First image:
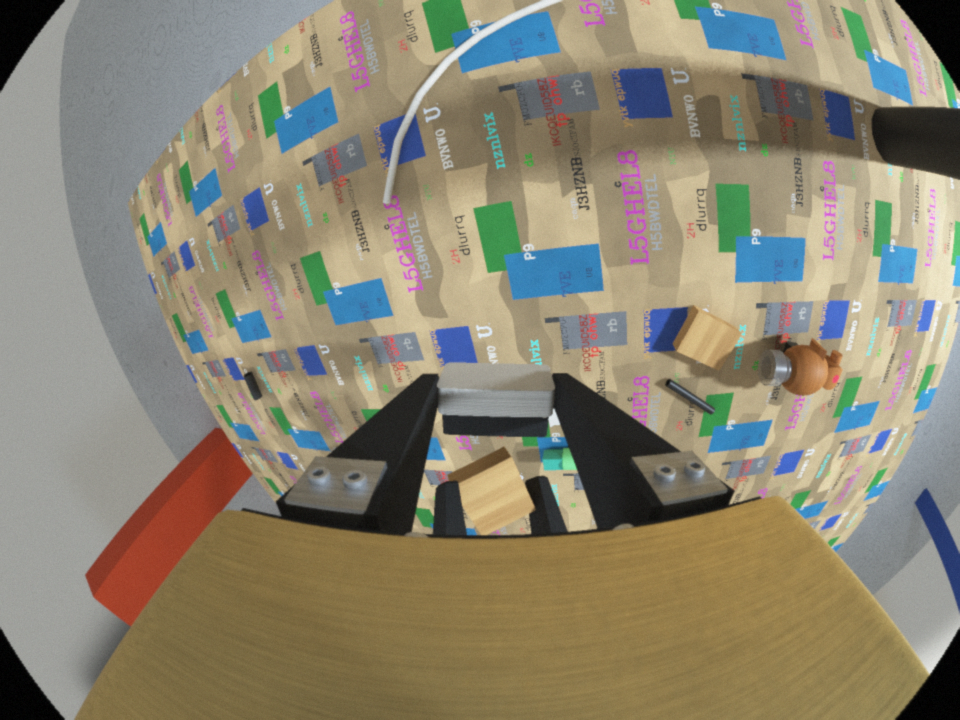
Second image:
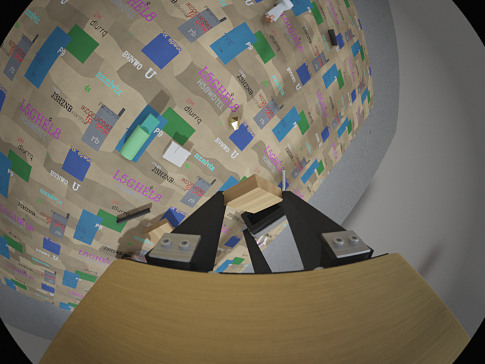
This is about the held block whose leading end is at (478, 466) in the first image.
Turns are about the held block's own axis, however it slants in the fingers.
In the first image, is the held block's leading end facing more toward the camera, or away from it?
Toward
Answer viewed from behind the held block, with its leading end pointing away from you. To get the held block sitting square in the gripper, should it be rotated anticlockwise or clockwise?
Clockwise
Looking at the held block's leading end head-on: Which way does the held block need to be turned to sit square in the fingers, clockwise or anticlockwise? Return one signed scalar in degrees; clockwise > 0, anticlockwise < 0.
-14
